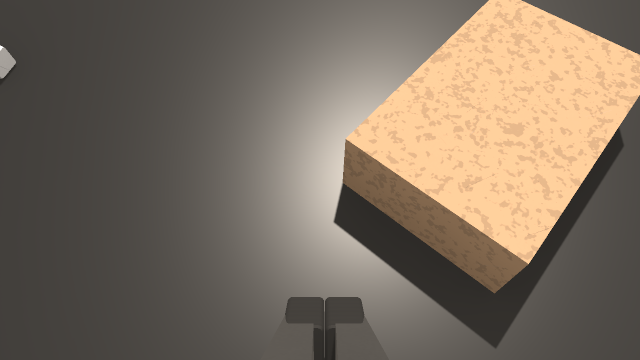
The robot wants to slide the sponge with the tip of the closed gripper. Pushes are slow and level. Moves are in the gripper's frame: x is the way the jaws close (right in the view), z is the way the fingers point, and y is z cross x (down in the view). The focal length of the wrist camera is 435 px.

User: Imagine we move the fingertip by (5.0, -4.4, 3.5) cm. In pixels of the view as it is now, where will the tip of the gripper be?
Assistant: (472, 156)

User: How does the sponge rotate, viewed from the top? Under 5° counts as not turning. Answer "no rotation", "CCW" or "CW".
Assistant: no rotation

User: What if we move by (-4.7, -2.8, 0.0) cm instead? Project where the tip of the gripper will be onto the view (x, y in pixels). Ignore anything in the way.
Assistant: (144, 229)

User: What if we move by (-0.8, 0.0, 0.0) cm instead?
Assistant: (296, 329)

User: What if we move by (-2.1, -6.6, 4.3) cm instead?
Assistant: (262, 91)
